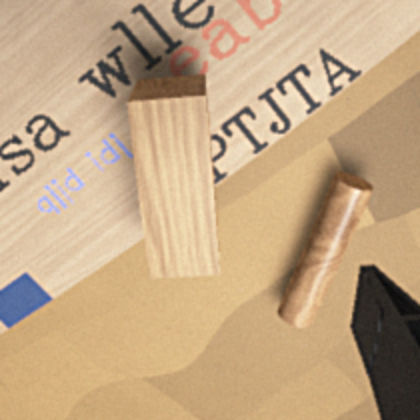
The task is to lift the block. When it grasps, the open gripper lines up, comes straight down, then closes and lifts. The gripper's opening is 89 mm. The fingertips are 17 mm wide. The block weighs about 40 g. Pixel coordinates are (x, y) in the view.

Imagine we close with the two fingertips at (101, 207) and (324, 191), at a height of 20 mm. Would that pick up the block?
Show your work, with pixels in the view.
Way in: clear.
The fingers overlap it by 14 mm from their tips.
Width at the pads: 27 mm
Once gripped, the pads press on it head-on.
Weight: about 40 g
Center of mass: (178, 176), 10 mm horizontally from the middle of where it's gripped
The pads can hold that.
Answer: Yes.
